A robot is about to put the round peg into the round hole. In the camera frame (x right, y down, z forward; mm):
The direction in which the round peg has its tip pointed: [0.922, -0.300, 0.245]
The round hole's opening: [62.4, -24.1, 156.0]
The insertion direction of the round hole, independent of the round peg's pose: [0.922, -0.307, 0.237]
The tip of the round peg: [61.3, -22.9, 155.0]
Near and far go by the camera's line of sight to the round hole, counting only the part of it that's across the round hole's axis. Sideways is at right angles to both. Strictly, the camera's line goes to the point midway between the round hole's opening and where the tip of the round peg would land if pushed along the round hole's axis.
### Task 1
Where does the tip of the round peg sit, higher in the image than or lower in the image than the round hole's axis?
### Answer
Lower
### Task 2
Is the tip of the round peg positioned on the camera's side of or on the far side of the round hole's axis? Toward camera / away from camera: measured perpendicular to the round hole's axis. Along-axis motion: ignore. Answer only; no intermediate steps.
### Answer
Camera's side
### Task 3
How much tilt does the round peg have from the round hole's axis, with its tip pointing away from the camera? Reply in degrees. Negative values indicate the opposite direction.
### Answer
0
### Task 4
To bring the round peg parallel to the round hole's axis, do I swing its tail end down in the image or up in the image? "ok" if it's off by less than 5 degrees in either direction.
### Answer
ok
